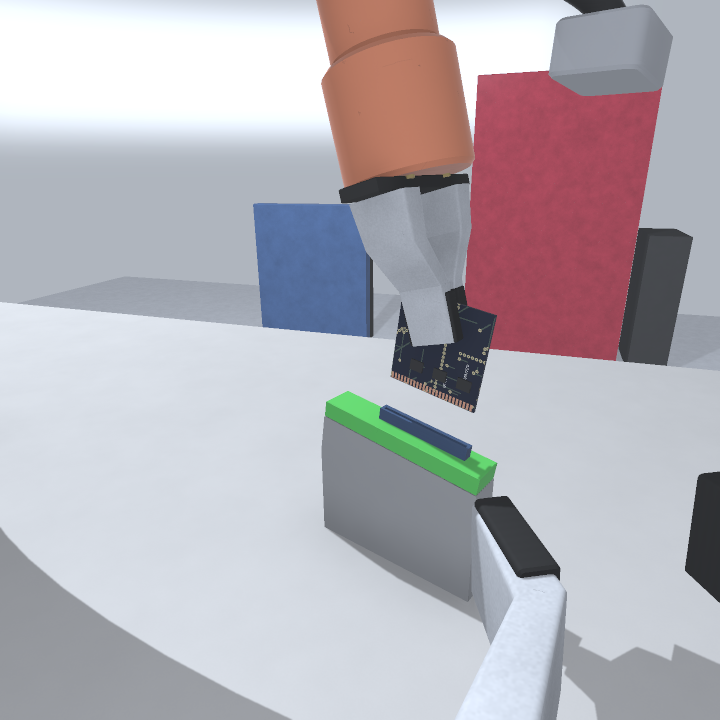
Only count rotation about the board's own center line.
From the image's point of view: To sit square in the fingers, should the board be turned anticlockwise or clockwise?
Anticlockwise
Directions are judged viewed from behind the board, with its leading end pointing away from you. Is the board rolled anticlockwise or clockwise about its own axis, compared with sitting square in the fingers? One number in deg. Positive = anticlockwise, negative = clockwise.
-3
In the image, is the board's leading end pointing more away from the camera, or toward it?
Away
